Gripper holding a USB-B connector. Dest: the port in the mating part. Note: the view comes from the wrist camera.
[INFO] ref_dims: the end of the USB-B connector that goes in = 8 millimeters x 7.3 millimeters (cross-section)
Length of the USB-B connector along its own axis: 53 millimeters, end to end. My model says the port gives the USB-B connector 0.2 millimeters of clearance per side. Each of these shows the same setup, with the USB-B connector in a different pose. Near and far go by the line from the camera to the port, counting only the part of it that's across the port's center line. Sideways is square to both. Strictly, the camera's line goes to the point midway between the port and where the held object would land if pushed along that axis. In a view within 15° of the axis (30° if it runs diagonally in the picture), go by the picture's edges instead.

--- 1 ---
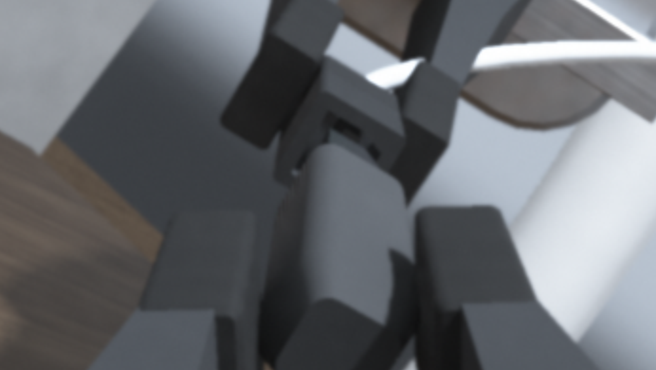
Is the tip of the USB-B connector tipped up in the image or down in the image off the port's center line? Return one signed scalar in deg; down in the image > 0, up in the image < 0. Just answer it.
+0.1
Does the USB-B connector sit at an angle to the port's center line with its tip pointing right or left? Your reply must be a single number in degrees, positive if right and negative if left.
+0.3
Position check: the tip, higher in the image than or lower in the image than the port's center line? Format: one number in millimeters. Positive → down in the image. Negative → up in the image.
0.0
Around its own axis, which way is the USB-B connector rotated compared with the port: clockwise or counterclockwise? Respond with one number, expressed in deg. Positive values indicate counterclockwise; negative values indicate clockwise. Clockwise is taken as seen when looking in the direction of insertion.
0.0
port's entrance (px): (339, 158)
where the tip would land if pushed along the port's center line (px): (339, 159)

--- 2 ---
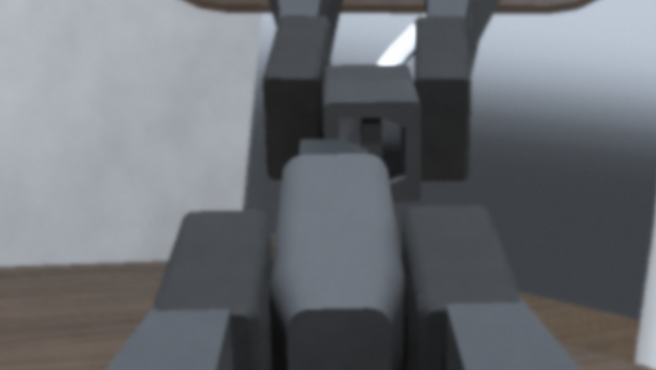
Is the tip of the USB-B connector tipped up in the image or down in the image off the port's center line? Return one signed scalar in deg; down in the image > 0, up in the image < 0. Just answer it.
0.0
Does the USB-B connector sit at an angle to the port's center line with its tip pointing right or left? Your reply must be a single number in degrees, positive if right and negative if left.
0.0
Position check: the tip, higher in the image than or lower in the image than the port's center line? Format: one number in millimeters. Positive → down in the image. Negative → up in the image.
-0.1
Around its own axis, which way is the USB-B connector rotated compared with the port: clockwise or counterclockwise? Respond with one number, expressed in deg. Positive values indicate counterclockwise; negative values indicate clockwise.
0.0
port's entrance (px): (372, 153)
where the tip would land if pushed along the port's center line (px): (334, 152)

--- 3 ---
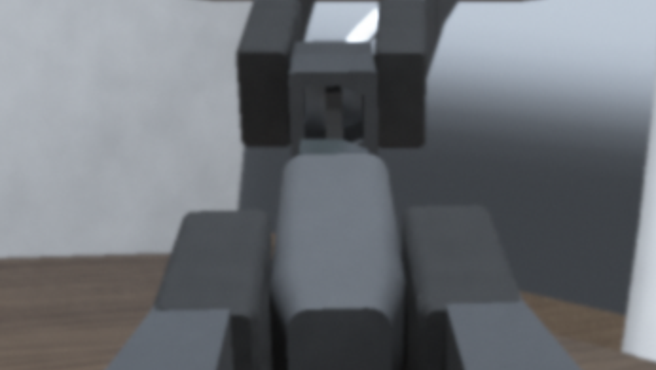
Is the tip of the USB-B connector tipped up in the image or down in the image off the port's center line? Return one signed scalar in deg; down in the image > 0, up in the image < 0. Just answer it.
0.0
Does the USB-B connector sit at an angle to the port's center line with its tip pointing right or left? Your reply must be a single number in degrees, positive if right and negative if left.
0.0
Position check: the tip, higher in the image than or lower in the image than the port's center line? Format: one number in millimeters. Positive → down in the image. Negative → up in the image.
0.0
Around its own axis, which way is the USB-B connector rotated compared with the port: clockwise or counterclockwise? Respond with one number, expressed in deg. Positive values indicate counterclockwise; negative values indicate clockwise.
0.0
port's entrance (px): (333, 118)
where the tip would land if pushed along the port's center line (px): (333, 118)

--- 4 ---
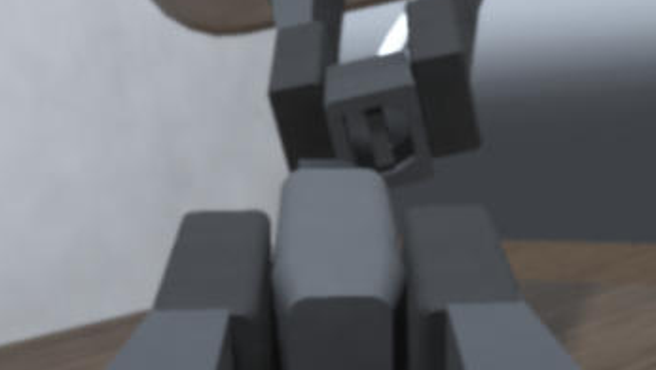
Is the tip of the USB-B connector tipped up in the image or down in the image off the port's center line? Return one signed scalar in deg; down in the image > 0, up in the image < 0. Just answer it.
+3.4
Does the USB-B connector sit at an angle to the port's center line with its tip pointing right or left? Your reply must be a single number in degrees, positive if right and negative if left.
-0.4
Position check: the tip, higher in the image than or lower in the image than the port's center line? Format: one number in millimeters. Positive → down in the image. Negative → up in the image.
+1.9
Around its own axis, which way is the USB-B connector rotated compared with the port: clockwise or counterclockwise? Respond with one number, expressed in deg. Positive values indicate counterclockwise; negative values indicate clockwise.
-13.1
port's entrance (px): (380, 141)
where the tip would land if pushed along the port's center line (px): (332, 156)

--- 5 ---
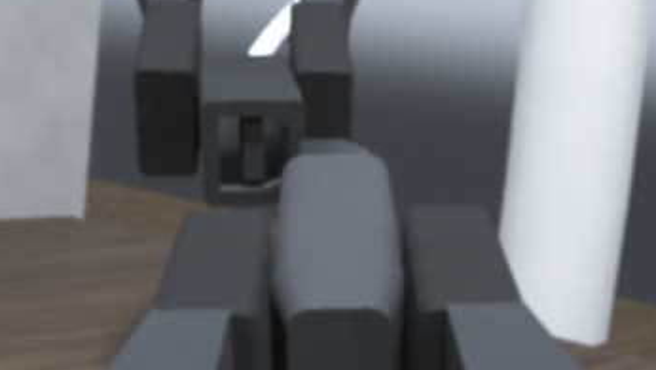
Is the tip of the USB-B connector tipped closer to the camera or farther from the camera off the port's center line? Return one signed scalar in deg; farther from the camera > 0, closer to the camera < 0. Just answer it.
+3.8
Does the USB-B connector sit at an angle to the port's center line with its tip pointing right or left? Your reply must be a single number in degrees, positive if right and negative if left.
+5.3
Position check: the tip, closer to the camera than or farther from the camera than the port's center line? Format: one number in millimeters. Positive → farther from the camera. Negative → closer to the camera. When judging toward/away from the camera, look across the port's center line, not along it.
+3.5
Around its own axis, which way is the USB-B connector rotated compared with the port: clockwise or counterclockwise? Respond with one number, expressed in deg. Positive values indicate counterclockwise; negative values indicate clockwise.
+1.5
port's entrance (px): (254, 153)
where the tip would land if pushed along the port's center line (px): (330, 162)

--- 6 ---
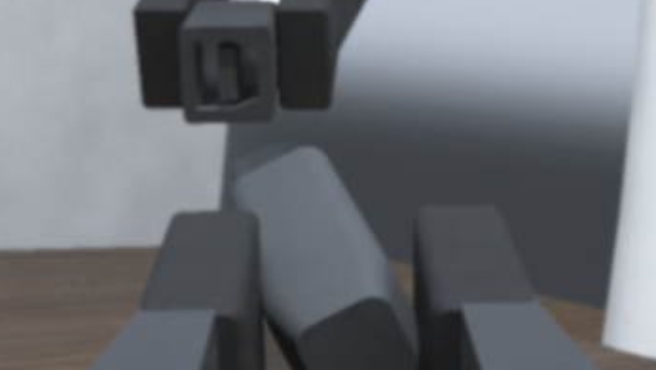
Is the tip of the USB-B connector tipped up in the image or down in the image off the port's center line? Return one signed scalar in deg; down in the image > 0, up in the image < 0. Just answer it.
+0.3
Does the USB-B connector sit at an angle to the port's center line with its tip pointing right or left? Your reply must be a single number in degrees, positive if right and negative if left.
-8.0
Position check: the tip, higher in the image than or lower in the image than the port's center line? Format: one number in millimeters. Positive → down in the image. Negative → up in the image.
+6.4
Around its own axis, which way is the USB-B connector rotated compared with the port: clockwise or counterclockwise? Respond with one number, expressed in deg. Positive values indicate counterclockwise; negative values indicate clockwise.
+24.4
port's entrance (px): (226, 75)
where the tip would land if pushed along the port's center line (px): (286, 126)

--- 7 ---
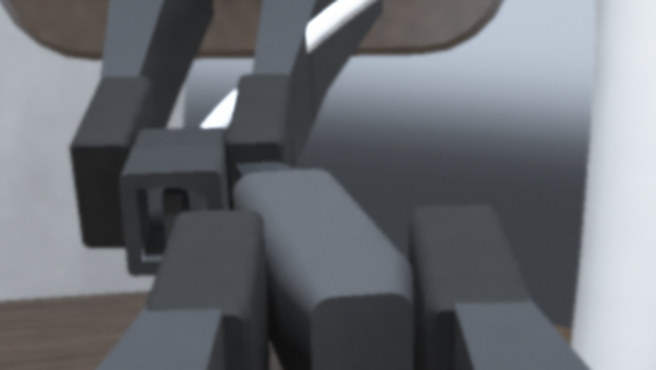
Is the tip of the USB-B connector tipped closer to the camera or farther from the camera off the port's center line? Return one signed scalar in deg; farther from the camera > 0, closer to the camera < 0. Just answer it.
+3.9
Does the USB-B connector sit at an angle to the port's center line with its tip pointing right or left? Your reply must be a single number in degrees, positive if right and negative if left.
-6.8
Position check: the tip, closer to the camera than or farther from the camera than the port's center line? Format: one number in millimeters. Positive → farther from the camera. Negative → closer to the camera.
-5.8
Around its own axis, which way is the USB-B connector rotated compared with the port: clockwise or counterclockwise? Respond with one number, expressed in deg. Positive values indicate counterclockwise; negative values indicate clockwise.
-0.9
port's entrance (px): (173, 224)
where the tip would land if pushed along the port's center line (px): (271, 186)

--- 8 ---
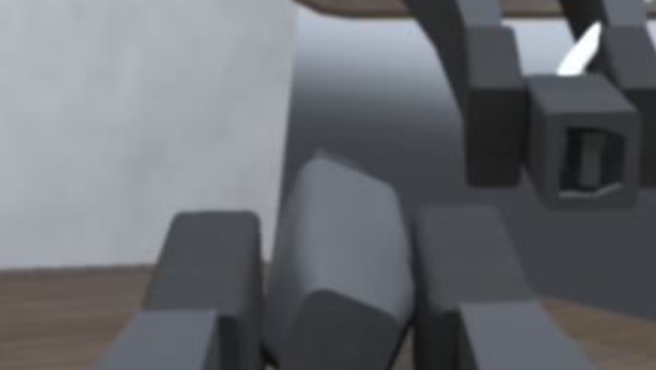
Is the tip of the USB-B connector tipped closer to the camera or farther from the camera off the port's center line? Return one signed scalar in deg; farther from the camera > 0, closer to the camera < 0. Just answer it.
+2.9
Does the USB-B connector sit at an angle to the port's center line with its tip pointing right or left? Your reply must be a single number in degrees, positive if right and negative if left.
-1.1
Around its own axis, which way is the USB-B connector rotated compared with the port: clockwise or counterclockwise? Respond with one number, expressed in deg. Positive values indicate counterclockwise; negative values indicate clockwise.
-23.9
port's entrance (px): (592, 161)
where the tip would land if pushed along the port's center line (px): (335, 164)
